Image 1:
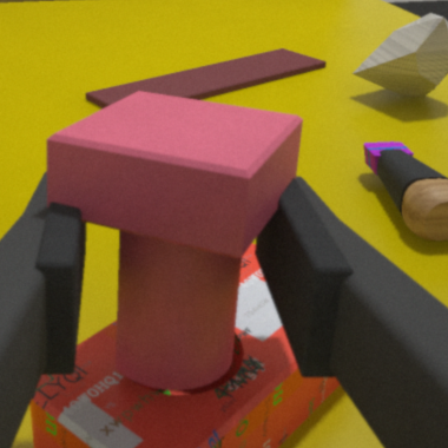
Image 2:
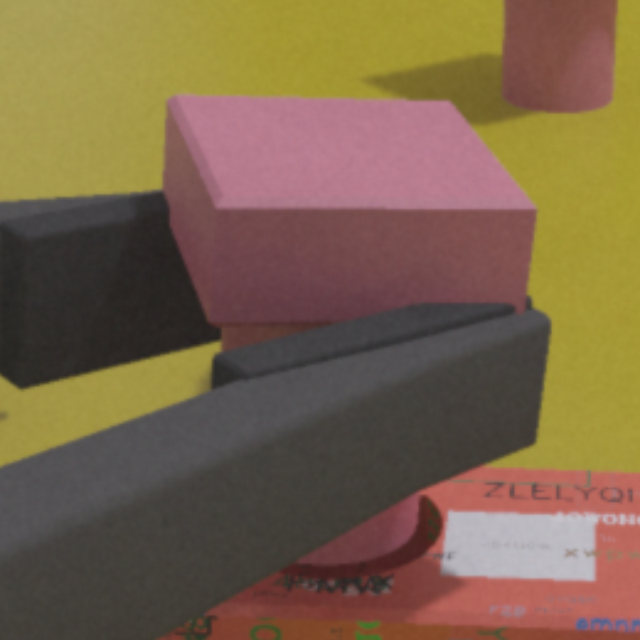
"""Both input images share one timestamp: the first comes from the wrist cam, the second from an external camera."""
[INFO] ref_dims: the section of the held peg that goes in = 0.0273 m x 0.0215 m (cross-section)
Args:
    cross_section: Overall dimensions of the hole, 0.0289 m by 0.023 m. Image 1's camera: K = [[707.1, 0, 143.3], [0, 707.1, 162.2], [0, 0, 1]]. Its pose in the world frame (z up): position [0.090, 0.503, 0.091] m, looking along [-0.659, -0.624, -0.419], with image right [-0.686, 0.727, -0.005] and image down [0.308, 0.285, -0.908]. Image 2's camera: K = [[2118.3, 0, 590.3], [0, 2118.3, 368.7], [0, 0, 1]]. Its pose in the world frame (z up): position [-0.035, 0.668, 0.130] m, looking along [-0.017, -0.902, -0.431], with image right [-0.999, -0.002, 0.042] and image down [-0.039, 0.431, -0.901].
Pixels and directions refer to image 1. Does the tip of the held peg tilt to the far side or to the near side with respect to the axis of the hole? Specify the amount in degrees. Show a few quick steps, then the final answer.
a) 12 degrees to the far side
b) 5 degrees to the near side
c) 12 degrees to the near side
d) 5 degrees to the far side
Tip at [170, 349]
50 mm back along its center line: [183, 132]
If it were straight, that would be at [173, 139]
The difference has a component of 8.0 px to the far side
At about 2.0 px/mm, that's 8.0 / 2.0 = 4.0 mm
Its back end leans asin(4.0 / 50) = 5° that way, so its tip points to the near side
Answer: b
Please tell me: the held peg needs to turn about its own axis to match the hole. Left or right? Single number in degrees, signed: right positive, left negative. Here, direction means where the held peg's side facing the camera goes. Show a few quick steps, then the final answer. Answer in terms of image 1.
Across its tip, its midline runs from [126, 336] to [216, 363]
Matched to the hole, that would run from [134, 329] to [208, 371]
So it's rolled about 19° right
Answer: -19
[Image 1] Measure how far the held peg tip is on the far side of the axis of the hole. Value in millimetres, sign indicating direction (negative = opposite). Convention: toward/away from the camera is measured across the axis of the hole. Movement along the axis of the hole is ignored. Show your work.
Image 1: tip at [170, 349], hole at [178, 348]
Image 2: tip at [314, 512], hole at [335, 523]
Let g be the gap along the axis, d the offset away from image 1's camera, and s the offset to the right in image 1
s ≈ -1.9 mm
In image 1 it looks -0.2 mm out along the axis: 0.77 g + 0.64 d = -0.2
In image 2 it looks -2.7 mm across the axis (right is positive): 0.83 d + 0.56 s = -2.7
Solving: g = 1.4 mm, d = -2.0 mm
Answer: -2.0
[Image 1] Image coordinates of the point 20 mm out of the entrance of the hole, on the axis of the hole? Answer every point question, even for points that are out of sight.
[180, 273]
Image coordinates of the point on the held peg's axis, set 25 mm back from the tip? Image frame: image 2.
[329, 342]
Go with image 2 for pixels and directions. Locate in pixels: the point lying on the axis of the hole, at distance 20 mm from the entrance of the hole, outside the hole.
[333, 388]
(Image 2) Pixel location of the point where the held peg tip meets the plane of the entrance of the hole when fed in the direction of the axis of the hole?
[314, 521]
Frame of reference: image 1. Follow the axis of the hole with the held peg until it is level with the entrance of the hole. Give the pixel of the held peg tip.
[170, 354]
